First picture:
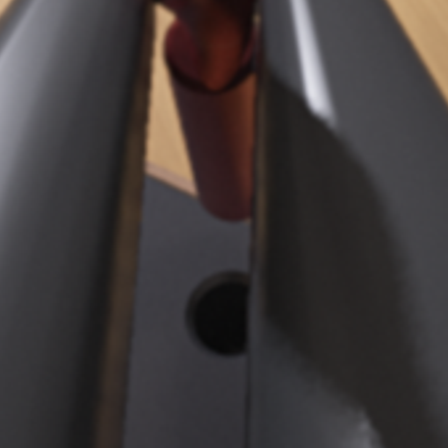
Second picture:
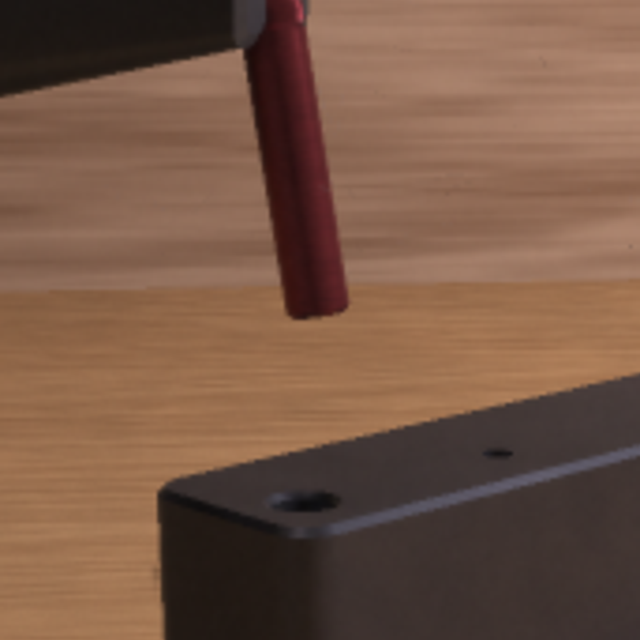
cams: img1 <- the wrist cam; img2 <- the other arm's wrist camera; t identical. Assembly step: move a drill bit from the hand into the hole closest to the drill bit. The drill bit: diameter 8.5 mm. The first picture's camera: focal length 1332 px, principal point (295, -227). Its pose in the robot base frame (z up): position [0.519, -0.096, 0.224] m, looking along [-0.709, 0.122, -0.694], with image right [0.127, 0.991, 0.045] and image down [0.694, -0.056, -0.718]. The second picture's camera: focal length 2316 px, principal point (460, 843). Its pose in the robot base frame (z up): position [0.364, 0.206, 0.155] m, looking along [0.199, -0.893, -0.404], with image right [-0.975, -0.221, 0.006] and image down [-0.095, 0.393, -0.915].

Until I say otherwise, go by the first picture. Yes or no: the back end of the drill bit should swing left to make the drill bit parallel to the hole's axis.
no
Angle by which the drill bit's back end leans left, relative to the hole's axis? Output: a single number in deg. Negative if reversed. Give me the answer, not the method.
4
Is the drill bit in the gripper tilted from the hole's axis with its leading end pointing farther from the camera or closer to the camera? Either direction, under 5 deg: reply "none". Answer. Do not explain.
farther
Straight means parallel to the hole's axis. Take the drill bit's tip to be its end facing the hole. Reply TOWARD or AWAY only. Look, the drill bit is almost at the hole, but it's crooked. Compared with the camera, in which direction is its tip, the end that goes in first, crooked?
AWAY
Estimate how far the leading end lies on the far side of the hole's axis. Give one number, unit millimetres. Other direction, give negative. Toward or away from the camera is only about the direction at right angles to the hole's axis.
3
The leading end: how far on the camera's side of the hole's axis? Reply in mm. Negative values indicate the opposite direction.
-3
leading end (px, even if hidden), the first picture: (235, 184)
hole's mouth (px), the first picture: (231, 315)
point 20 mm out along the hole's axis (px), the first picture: (233, 233)
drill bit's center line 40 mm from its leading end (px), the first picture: (208, 22)
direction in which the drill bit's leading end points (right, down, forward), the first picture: [0.02, 0.58, 0.82]
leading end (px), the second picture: (319, 315)
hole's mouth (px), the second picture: (303, 501)
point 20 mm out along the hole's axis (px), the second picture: (300, 353)
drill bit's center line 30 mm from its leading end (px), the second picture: (280, 76)
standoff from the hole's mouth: 25 mm
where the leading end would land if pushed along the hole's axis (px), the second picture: (322, 503)
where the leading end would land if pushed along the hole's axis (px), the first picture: (232, 291)
